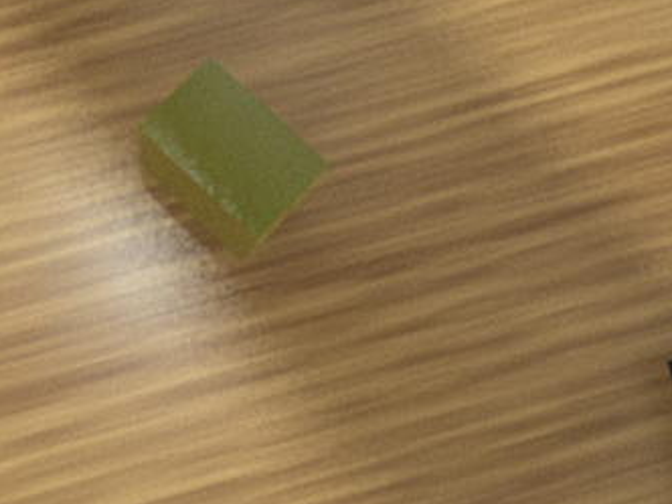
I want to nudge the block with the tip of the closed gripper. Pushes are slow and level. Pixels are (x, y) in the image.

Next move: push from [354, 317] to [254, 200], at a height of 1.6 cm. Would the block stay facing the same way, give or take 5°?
Yes.
